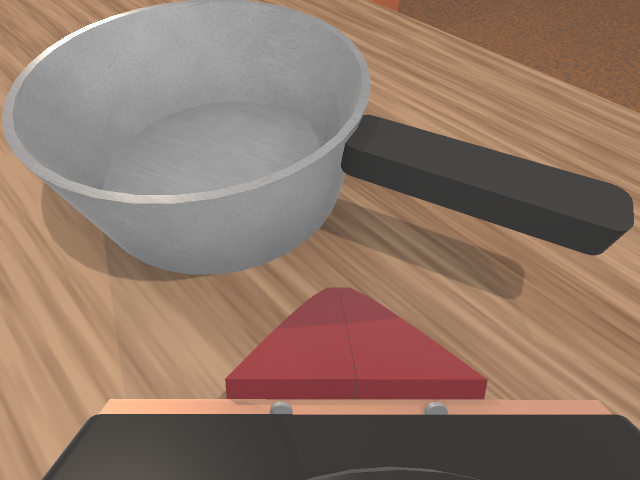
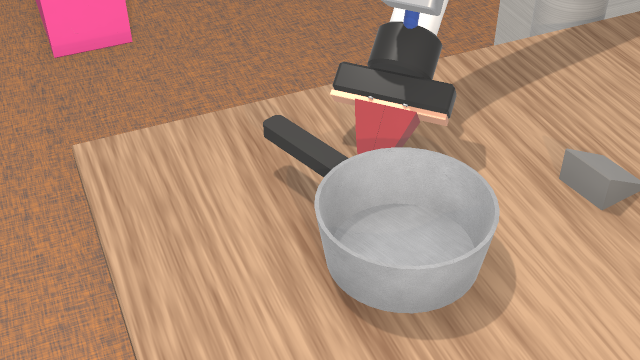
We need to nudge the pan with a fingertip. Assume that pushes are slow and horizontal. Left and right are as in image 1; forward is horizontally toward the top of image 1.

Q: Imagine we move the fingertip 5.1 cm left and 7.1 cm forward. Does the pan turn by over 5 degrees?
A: No
